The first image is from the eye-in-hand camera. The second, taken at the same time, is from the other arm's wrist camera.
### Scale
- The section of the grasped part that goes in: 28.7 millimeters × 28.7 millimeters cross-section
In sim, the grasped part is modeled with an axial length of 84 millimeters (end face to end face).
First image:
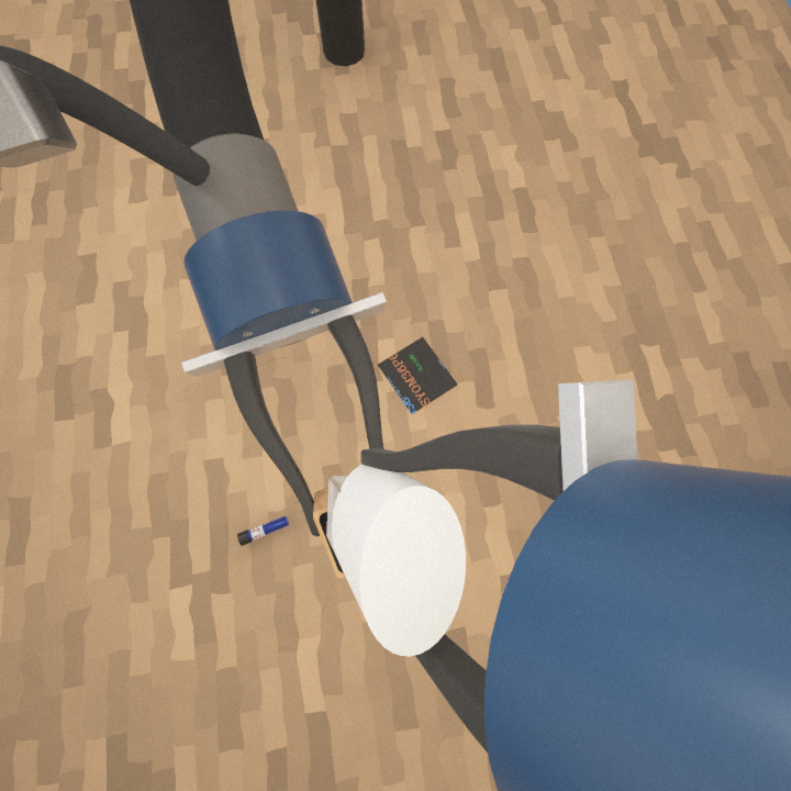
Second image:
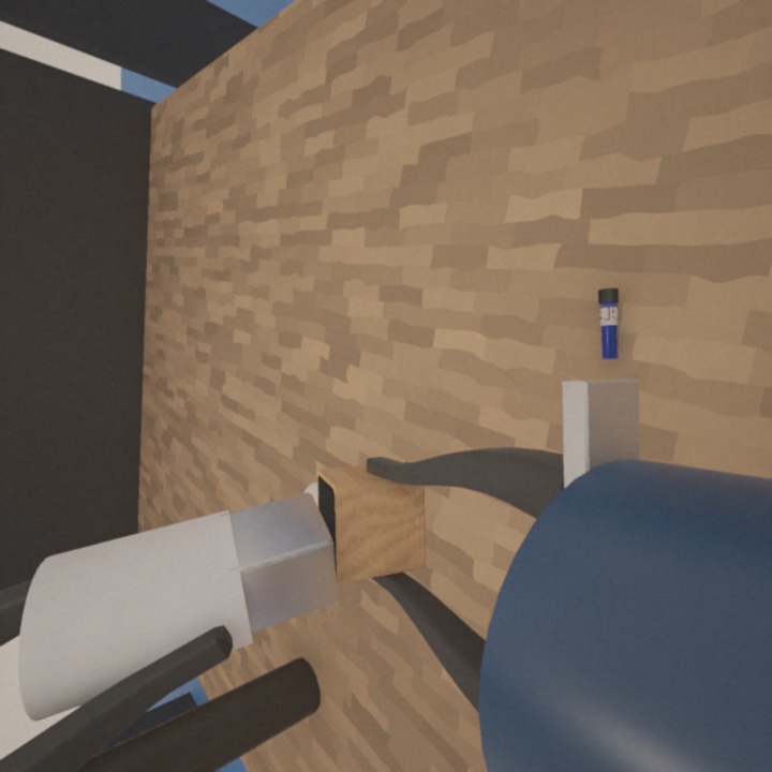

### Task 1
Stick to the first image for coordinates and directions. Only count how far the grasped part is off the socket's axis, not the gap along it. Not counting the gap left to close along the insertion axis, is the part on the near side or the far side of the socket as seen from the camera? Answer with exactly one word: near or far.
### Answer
near
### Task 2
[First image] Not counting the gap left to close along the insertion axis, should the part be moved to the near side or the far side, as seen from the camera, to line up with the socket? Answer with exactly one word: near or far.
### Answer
far
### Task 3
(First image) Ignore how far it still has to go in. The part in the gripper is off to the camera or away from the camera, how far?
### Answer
To the camera, 14.4 mm.
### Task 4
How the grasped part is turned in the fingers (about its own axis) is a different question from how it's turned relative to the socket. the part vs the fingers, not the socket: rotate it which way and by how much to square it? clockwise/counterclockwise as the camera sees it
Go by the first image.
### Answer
counterclockwise, 6°
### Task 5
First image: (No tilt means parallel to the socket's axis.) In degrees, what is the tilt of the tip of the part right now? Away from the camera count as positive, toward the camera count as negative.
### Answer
+3°
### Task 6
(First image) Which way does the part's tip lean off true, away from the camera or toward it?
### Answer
Away
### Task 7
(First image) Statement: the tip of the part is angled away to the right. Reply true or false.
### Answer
false
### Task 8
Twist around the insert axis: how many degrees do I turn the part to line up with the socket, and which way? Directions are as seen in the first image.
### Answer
23°, counterclockwise
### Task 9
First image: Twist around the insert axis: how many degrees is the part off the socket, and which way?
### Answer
23°, clockwise
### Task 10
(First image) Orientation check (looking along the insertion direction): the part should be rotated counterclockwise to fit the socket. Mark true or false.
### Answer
True
